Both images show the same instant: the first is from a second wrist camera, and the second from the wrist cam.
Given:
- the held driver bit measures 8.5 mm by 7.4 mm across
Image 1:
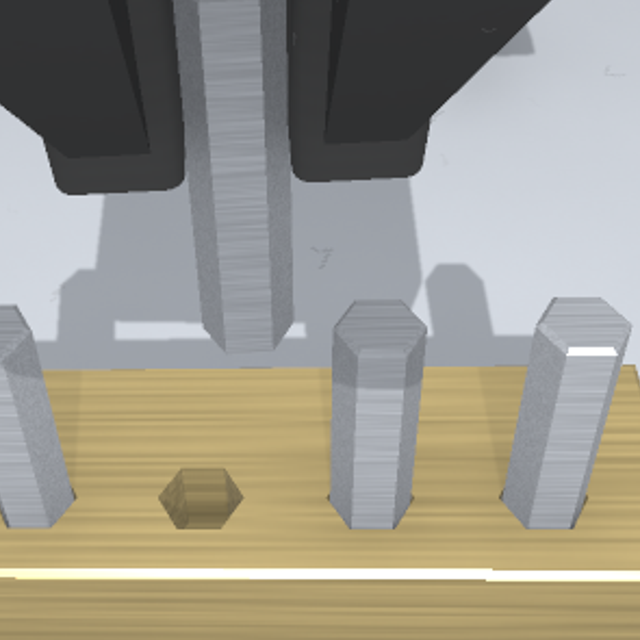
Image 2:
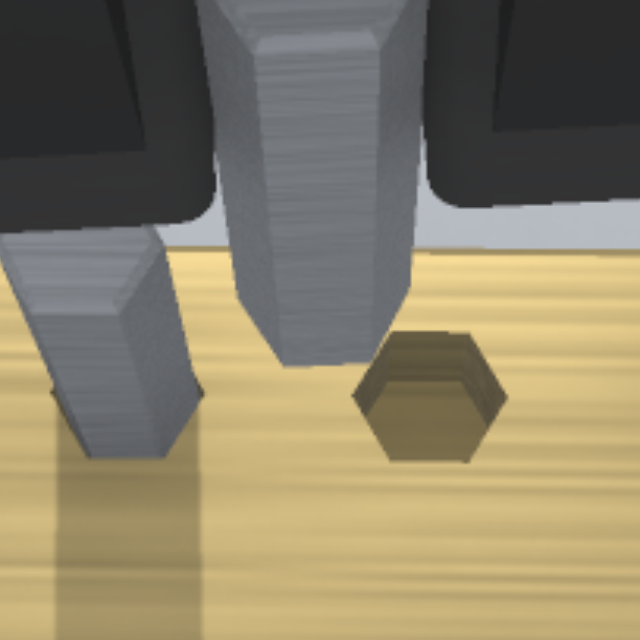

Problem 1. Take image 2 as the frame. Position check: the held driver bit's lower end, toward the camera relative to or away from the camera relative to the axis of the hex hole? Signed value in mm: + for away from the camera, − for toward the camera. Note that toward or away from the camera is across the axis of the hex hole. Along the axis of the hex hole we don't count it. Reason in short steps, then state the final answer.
Image 2: tip at (323, 297), hex hole at (429, 396)
Image 1: tip at (248, 328), hex hole at (200, 497)
Let g be the gap along the axis, d the offset away from image 2's camera, and s the offset to the right in image 2
s ≈ -6.0 mm
In image 2 it looks 4.2 mm out along the axis: 0.29 g + 0.96 d + 0.07 s = 4.2
In image 1 it looks 15.0 mm out along the axis: 0.6 g - 0.79 d + 0.15 s = 15.0
Solving: g = 23.5 mm, d = -2.3 mm
Answer: -2.3
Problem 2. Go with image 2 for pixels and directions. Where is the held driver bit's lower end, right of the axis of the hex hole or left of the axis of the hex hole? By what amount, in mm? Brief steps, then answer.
Tip at (323, 297), hex hole at (429, 396)
Gap along the axis ≈ 23.6 mm
Pushed straight in, it lands at (328, 427)
Its miss has a component of 100.2 px left
Scale that way ≈ 16.76 px/mm
Offset = 100.2 / 16.76 = 6.0 mm
Answer: 6.0 mm left
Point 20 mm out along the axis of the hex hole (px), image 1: (185, 370)
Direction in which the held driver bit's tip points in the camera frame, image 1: [0.06, 0.71, 0.70]
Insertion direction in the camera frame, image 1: [0.06, 0.71, 0.70]
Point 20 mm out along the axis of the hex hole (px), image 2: (443, 284)
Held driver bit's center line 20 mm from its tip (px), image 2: (318, 136)
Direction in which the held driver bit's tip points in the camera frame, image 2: [0.02, 0.24, 0.97]
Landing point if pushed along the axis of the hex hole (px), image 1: (257, 482)
